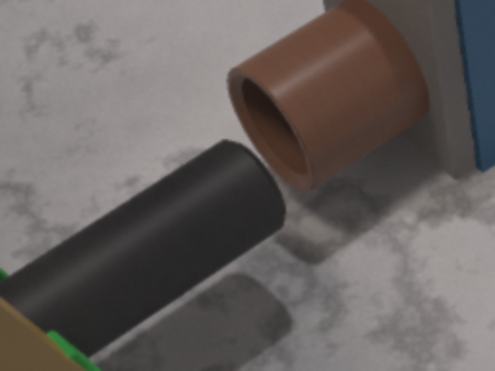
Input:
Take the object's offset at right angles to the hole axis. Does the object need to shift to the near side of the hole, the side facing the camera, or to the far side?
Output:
far
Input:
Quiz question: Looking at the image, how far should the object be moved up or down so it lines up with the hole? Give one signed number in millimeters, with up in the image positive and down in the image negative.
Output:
+8 mm
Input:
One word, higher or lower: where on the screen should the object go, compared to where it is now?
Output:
higher
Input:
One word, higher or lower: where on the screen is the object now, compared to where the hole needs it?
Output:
lower
